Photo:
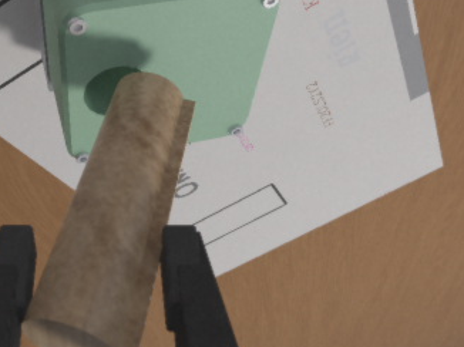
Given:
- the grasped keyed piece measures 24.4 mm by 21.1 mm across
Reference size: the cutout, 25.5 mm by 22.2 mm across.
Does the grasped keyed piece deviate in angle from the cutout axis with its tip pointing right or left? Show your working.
Tip at (149, 98)
50 mm back along its center line: (102, 242)
If it were straight, that would be at (210, 245)
The difference has a component of 100.1 px left
At about 4.23 px/mm, that's 100.1 / 4.23 = 23.7 mm
Its rear end leans asin(23.7 / 50) = 28° that way, so its tip points right
=> right

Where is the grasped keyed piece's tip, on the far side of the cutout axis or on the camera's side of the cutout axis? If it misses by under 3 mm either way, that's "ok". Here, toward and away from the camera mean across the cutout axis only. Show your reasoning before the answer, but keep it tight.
Tip at (149, 98), cutout at (116, 92)
Gap along the axis ≈ 11.6 mm
Pushed straight in, it lands at (138, 72)
Its miss has a component of 10.6 px towards the camera
Scale that way ≈ 2.14 px/mm
Offset = 10.6 / 2.14 = 5.0 mm
=> camera's side
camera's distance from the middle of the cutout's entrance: 17.0 cm
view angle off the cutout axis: 47°
